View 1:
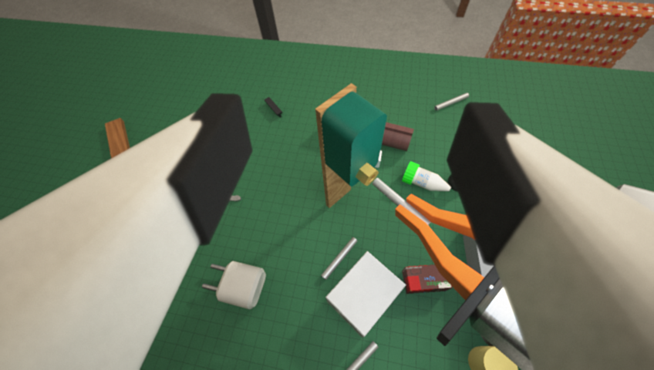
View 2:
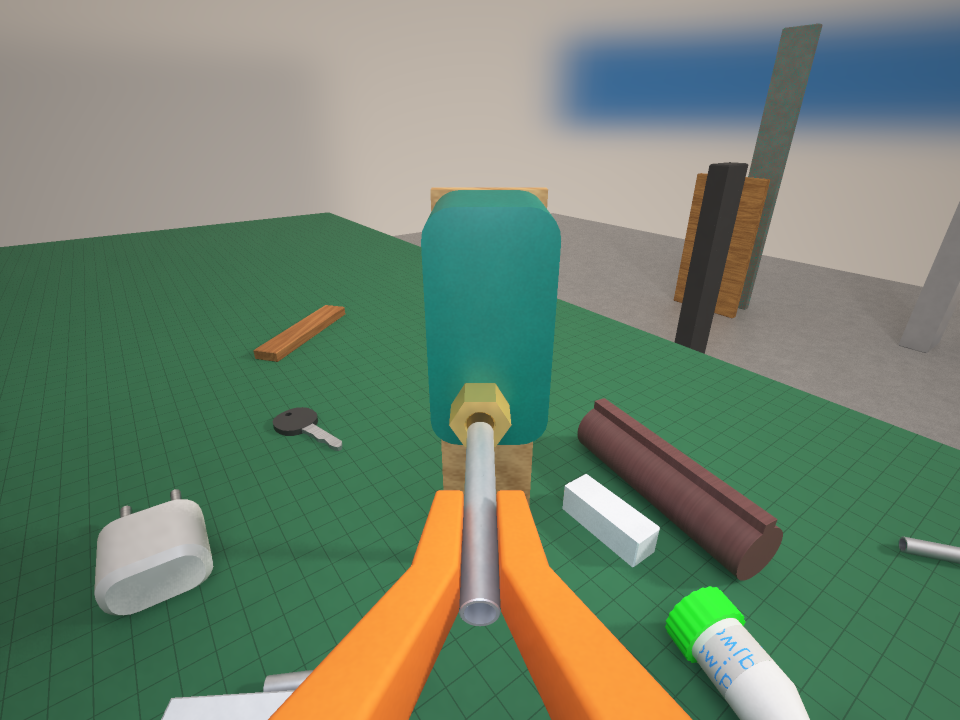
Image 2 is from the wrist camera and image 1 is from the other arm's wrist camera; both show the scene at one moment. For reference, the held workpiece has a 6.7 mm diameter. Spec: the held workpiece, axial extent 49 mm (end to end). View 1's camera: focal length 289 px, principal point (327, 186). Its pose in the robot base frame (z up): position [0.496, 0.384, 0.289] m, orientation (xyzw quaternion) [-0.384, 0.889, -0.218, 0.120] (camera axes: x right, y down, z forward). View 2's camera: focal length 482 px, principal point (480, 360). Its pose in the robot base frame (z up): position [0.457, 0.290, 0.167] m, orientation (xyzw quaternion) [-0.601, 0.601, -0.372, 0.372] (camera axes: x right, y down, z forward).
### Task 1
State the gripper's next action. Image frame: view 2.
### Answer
It's lined up and straight, so push it straight in.
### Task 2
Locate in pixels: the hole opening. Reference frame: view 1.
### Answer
(371, 178)
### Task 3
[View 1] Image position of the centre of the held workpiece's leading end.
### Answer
(375, 181)
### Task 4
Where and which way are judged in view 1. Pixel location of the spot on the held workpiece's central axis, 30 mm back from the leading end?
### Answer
(405, 207)
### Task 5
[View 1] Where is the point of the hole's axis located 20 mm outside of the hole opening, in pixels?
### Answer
(391, 195)
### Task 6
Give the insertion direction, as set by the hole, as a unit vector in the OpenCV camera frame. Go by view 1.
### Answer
[-0.68, -0.63, 0.38]
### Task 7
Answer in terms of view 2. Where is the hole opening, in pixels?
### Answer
(480, 425)
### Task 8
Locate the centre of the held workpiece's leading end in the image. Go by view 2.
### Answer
(480, 432)
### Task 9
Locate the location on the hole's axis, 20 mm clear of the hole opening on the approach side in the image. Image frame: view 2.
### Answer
(480, 476)
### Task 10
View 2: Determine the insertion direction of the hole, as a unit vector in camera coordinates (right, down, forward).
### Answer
[0.00, -0.45, 0.89]
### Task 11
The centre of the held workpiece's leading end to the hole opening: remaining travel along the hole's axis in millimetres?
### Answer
3.6 mm
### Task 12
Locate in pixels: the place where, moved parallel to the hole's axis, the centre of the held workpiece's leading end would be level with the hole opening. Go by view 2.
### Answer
(480, 424)
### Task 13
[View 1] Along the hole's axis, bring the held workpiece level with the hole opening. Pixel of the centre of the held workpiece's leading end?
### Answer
(371, 178)
